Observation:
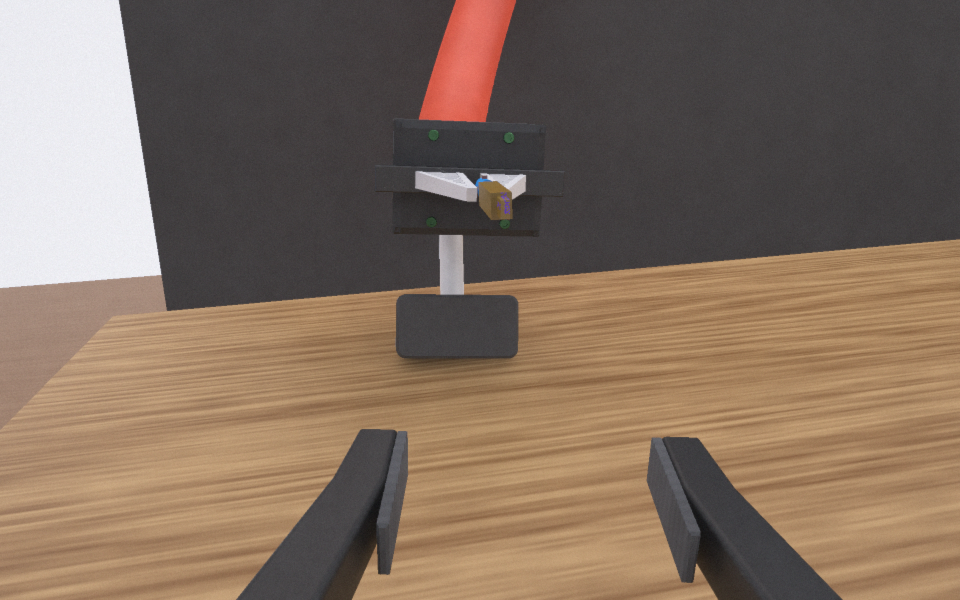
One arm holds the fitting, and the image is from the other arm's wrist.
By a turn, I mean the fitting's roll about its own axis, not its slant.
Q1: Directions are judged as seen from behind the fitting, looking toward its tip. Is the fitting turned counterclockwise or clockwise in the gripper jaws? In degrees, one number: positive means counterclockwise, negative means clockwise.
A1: -5
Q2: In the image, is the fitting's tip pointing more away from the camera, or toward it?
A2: toward
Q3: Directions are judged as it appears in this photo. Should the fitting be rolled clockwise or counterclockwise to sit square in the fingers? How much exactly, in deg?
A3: 5 degrees clockwise
